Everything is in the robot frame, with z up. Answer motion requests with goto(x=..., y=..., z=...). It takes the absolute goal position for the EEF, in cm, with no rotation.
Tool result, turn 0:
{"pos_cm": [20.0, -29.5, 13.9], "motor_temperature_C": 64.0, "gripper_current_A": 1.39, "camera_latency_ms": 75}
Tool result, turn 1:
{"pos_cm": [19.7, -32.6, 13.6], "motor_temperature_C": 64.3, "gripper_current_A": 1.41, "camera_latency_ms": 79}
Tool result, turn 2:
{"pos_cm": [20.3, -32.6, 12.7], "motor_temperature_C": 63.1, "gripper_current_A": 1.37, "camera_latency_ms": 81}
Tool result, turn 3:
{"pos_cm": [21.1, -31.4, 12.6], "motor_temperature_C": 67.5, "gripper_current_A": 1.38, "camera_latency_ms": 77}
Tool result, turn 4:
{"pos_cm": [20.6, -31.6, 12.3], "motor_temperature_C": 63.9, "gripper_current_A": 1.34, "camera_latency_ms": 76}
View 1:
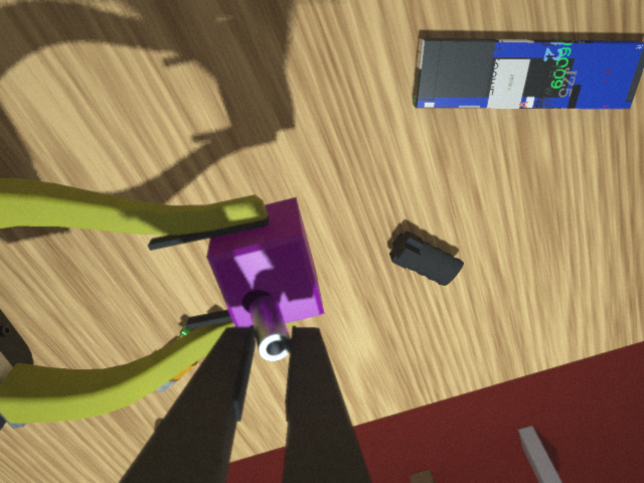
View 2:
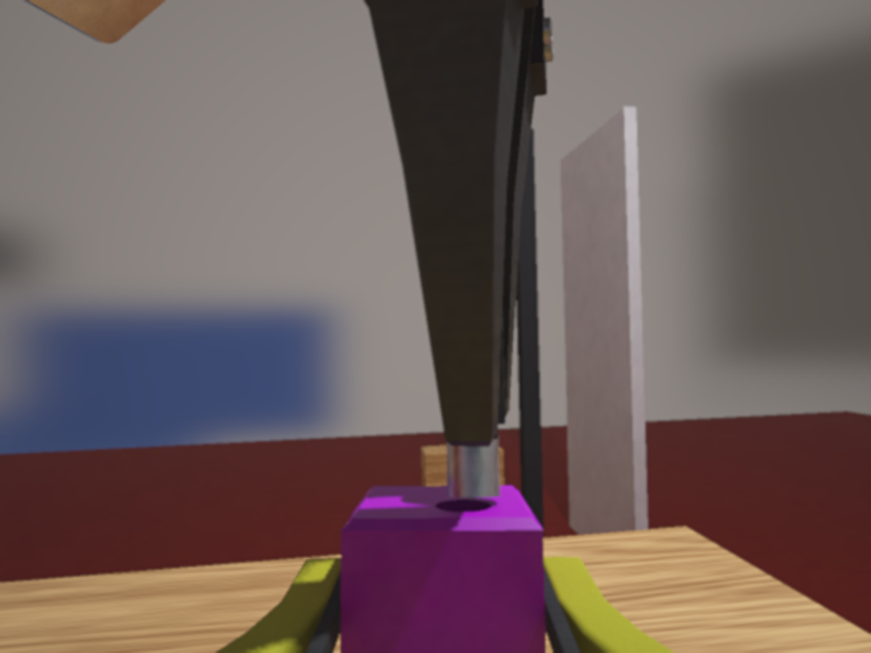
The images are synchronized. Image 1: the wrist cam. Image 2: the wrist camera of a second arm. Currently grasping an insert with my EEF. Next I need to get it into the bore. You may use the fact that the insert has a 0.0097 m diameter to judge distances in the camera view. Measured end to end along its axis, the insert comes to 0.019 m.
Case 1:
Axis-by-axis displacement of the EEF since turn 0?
[0.6, -2.1, -1.6]
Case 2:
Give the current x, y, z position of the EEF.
[20.6, -31.6, 12.3]
